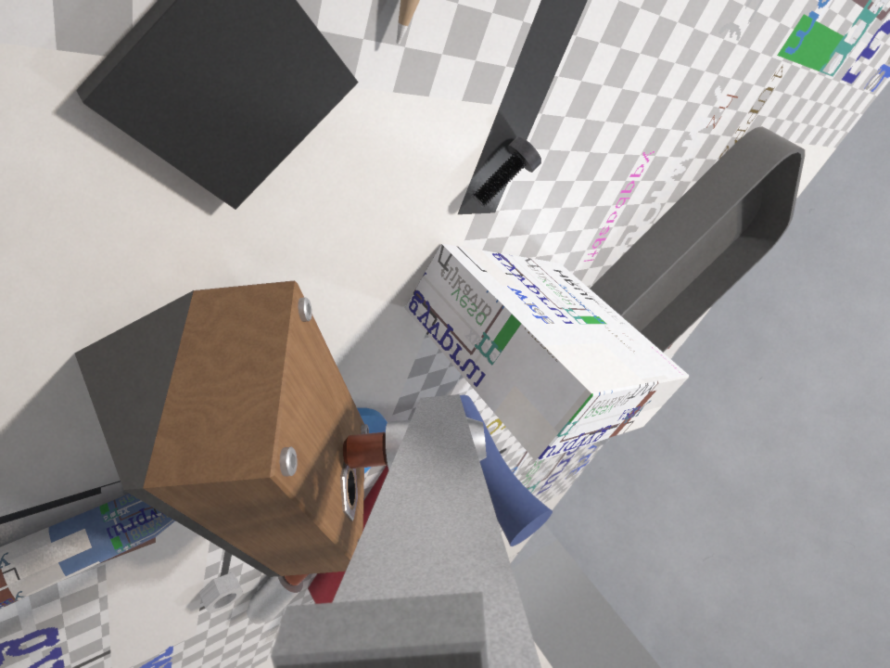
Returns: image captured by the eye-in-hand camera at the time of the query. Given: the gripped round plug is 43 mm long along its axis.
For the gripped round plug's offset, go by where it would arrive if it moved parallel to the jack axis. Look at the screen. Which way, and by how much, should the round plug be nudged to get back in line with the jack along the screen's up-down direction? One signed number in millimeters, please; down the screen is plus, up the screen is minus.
+11.0 mm
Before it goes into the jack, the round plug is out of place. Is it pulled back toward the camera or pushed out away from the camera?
Pulled back
